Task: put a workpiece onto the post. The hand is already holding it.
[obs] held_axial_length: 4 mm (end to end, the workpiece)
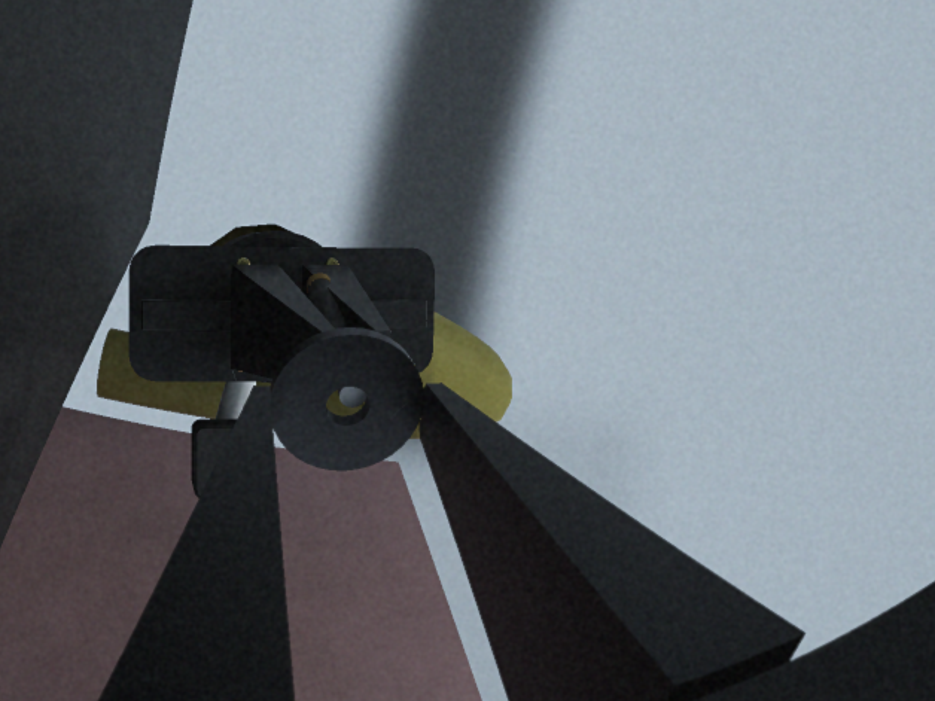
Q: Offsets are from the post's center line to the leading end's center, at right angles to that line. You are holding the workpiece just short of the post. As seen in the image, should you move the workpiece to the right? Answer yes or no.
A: Yes
